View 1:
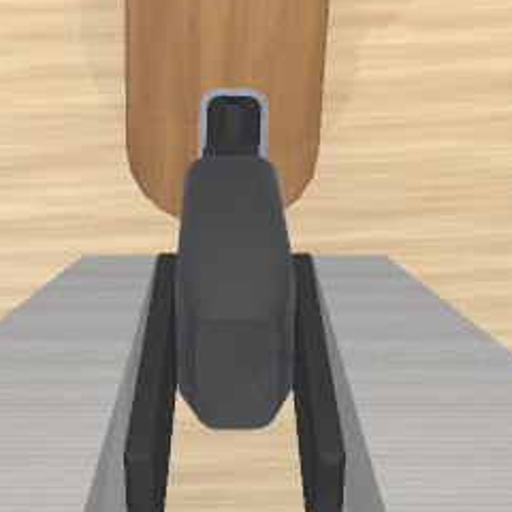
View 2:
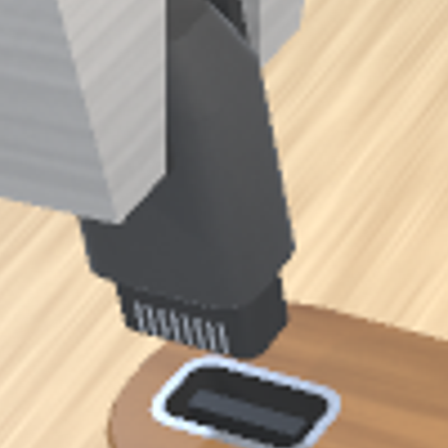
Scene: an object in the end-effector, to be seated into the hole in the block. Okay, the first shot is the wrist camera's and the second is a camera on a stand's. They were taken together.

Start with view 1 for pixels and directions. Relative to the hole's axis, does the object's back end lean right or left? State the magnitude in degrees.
Right, 1.4 degrees

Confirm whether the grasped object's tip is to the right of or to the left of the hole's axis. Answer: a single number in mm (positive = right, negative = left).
-0.3

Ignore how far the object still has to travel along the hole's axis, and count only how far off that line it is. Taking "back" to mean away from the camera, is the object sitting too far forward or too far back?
too far back

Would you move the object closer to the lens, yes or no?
Yes

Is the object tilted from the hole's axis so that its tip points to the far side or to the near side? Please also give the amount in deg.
Far side, 1.2 degrees

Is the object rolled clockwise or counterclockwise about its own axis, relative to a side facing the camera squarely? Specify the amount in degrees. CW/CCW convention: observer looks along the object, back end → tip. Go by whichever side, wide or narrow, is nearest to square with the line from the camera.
Clockwise, 1.9 degrees

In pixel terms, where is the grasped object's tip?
(230, 193)

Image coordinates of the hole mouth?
(232, 146)

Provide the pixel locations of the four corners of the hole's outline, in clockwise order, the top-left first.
(207, 94), (261, 96), (257, 195), (205, 193)

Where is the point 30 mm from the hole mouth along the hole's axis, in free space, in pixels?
(231, 264)

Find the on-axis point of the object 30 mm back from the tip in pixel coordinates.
(235, 338)

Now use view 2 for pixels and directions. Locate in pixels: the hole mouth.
(245, 405)

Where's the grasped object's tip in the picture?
(206, 321)

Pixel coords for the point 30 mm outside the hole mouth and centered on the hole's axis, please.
(189, 144)

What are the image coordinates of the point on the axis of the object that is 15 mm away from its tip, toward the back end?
(178, 193)

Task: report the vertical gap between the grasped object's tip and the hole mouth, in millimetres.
9.0 mm

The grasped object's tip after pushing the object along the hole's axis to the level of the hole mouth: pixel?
(222, 396)

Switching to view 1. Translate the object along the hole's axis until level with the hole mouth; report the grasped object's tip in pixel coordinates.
(230, 163)

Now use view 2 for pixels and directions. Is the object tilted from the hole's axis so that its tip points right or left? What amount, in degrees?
0.0 degrees
